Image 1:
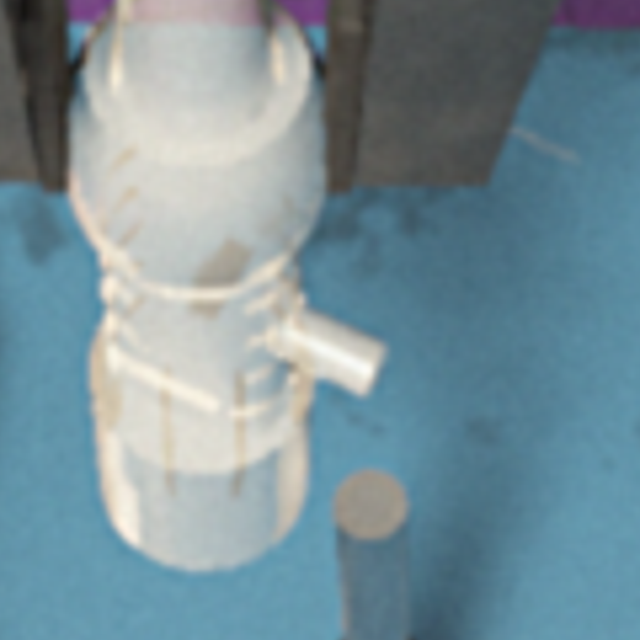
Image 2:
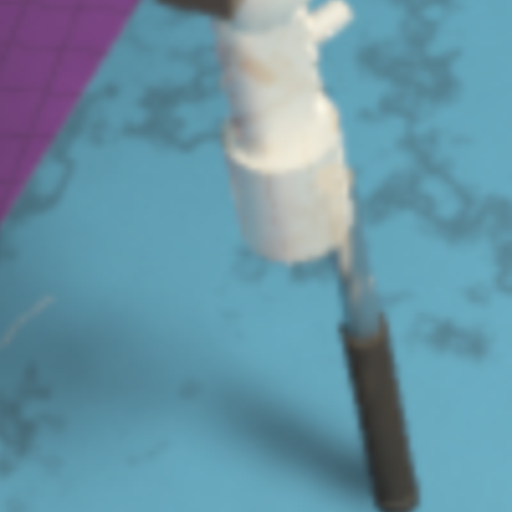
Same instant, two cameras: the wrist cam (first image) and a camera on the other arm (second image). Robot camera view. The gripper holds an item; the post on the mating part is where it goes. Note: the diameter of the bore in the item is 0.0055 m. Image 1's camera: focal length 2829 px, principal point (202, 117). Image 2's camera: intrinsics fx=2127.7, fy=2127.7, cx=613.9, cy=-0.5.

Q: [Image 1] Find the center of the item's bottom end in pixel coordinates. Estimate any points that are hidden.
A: (204, 473)

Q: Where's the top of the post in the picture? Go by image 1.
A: (370, 504)

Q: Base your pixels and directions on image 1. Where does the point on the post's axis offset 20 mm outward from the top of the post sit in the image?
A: (364, 391)

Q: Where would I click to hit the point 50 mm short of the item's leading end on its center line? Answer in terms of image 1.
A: (197, 125)

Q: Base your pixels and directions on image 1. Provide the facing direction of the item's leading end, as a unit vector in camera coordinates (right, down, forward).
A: [0.01, 0.49, 0.87]

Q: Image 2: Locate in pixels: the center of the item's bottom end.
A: (296, 220)

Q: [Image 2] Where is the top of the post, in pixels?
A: (334, 178)

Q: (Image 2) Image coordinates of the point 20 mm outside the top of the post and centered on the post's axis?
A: (315, 83)

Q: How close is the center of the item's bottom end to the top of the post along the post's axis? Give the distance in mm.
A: 5.3 mm

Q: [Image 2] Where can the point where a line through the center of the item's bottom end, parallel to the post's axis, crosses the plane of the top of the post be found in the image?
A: (301, 244)

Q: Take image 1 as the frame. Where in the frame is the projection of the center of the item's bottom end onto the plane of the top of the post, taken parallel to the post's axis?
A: (209, 501)

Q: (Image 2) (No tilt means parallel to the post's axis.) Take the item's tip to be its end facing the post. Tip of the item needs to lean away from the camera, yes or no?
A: Yes

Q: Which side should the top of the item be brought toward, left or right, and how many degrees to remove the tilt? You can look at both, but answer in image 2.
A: Left, 2°

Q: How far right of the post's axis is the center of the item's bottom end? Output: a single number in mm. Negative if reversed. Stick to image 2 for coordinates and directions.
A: -6.1

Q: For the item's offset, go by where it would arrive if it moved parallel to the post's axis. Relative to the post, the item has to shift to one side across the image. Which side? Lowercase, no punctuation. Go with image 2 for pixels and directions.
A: right

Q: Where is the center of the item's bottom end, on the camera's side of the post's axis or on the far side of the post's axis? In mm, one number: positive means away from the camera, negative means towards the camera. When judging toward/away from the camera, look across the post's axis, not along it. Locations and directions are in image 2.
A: -9.7

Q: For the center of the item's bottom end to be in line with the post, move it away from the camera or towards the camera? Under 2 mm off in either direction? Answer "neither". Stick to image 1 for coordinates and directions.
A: neither

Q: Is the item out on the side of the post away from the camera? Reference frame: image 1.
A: Yes

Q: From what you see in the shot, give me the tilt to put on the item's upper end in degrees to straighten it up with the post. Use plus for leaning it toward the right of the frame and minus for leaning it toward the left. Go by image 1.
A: -3°

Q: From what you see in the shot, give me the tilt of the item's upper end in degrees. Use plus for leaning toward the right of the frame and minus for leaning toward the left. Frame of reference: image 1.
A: 3°
